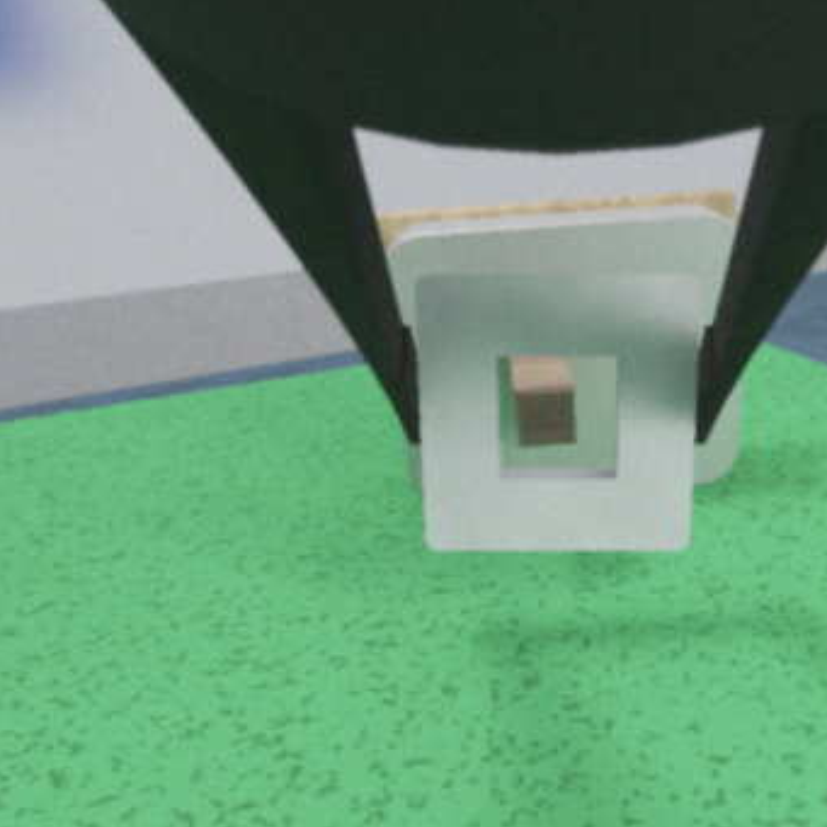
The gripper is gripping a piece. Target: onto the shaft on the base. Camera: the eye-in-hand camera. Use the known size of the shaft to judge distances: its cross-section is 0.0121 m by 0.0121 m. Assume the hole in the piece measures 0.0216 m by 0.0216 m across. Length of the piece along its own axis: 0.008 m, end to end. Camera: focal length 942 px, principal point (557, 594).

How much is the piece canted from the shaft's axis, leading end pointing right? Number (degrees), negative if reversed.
2.1
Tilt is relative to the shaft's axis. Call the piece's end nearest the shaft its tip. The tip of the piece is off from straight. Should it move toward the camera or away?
toward
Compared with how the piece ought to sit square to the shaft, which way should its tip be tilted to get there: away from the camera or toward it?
Toward it
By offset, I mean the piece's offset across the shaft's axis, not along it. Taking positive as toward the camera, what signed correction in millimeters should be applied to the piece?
-6.1 mm
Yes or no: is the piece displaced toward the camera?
Yes
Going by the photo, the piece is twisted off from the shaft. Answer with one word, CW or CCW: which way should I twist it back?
CCW
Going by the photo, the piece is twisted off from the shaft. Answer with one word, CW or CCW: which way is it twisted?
CW
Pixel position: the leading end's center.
(557, 412)
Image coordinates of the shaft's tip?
(546, 418)
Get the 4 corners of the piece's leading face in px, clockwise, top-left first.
(420, 273), (695, 273), (683, 538), (432, 538)
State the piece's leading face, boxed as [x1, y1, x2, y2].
[420, 273, 695, 538]
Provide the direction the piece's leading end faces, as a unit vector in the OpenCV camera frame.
[0.00, -0.33, 0.94]
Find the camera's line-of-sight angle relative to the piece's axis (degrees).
8.4°
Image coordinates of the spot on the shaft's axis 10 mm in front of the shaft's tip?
(549, 434)
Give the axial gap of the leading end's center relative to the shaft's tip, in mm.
16.4 mm
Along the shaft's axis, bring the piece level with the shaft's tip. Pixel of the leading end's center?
(552, 387)
